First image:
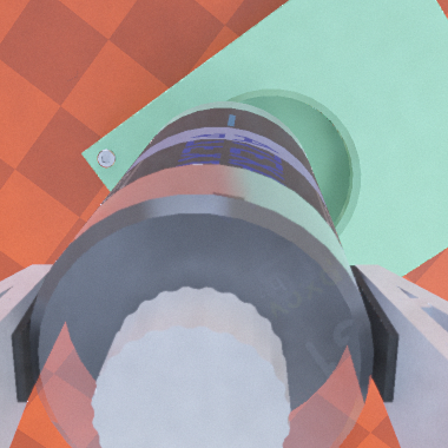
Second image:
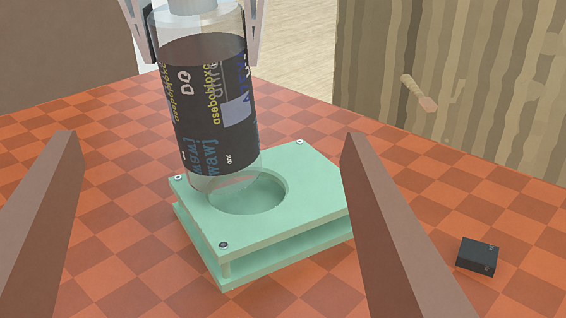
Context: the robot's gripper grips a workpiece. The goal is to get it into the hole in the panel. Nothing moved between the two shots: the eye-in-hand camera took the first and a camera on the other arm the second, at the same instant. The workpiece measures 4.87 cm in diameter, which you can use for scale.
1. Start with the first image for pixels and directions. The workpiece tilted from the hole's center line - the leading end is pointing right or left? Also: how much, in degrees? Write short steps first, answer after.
Leading end at [224, 188]
50 mm back along its center line: [216, 244]
If it were straight, that would be at [231, 230]
The difference has a component of 15.1 px left
At about 4.73 px/mm, that's 15.1 / 4.73 = 3.2 mm
Its tail end leans asin(3.2 / 50) = 4° that way, so its leading end points right
Answer: 4° right
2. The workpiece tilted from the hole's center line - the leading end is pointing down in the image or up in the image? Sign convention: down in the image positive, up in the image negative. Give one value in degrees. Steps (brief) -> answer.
Leading end at [224, 188]
50 mm back along its center line: [216, 244]
If it were straight, that would be at [231, 230]
The difference has a component of 14.5 px down in the image
At about 4.58 px/mm, that's 14.5 / 4.58 = 3.2 mm
Its tail end leans asin(3.2 / 50) = 4° that way, so its leading end points up in the image
Answer: -4
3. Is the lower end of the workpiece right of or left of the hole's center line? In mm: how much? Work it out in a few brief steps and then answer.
Leading end at [224, 188], hole at [269, 182]
Gap along the axis ≈ 11.8 mm
Pushed straight in, it lands at [223, 181]
Its miss has a component of 45.7 px left
Scale that way ≈ 3.36 px/mm
Offset = 45.7 / 3.36 = 13.6 mm
Answer: 13.6 mm left
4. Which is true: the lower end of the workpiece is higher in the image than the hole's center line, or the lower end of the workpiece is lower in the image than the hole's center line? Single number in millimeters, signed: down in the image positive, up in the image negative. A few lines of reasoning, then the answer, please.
Leading end at [224, 188], hole at [269, 182]
Gap along the axis ≈ 11.8 mm
Pushed straight in, it lands at [223, 181]
Its miss has a component of 1.3 px up in the image
Scale that way ≈ 3.32 px/mm
Offset = 1.3 / 3.32 = 0.4 mm
Answer: -0.4
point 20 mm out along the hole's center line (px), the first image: [276, 194]
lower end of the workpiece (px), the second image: [225, 172]
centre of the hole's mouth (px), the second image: [247, 188]
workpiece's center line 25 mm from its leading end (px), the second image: [218, 139]
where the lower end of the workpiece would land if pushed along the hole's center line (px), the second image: [226, 187]
